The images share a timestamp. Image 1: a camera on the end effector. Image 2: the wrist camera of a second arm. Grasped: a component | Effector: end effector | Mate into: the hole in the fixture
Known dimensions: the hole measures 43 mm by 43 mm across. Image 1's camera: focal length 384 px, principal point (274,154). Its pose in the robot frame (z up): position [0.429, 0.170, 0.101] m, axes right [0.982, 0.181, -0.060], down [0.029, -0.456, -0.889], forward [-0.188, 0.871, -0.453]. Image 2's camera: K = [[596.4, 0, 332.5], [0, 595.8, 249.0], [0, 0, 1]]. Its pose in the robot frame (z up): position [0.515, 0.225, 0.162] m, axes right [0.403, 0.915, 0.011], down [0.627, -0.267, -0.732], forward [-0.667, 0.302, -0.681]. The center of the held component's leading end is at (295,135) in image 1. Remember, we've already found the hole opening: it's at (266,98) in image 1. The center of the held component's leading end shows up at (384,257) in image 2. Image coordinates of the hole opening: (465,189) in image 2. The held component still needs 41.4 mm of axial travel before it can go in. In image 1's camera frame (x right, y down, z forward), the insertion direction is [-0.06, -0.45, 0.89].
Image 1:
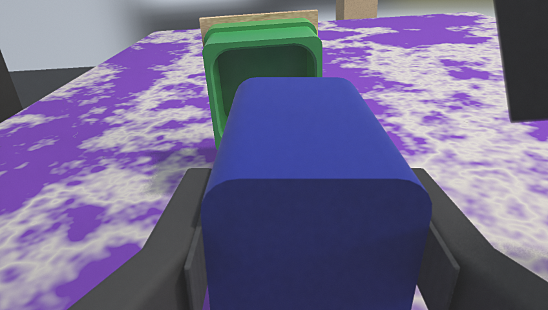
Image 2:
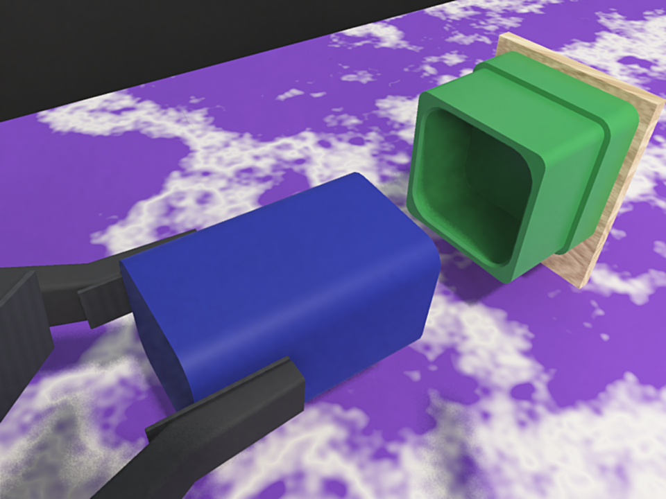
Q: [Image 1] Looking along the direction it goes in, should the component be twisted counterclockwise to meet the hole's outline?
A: Yes.
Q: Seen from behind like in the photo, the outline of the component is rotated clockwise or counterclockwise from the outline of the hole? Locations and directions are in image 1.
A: clockwise
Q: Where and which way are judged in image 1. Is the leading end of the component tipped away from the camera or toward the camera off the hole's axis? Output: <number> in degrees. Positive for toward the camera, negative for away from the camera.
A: -1
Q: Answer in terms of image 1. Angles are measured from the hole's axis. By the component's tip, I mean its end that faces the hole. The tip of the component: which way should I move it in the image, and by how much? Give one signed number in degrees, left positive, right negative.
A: 3°
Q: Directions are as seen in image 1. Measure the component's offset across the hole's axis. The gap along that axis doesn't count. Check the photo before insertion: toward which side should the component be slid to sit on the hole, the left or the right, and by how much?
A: The left, 8.3 mm
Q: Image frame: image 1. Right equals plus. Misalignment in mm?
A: 8.3 mm
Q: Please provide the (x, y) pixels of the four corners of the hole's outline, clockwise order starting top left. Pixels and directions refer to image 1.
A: (210,51), (314,44), (315,139), (222,146)
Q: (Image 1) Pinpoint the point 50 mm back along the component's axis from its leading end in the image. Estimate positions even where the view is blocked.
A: (306,222)
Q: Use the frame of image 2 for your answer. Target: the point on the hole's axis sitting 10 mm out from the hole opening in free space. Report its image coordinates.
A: (442,200)
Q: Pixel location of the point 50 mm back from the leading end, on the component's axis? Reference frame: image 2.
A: (221,333)
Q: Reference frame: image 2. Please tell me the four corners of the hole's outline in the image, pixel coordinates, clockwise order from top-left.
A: (425,101), (535,164), (503,275), (412,207)
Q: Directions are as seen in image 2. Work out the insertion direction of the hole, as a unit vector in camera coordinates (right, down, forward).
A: [0.79, -0.41, 0.45]
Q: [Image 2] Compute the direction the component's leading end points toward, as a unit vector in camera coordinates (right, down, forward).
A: [0.83, -0.36, 0.43]
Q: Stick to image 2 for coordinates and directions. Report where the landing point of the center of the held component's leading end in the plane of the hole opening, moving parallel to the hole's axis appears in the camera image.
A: (484,202)
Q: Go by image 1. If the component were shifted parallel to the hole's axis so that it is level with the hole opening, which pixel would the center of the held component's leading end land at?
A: (285,96)
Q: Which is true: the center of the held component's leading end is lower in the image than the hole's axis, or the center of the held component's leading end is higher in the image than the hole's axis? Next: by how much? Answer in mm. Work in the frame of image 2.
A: Lower, 6.6 mm
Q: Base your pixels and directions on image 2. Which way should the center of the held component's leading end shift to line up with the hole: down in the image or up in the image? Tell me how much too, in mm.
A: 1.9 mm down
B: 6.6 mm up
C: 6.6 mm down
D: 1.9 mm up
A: B
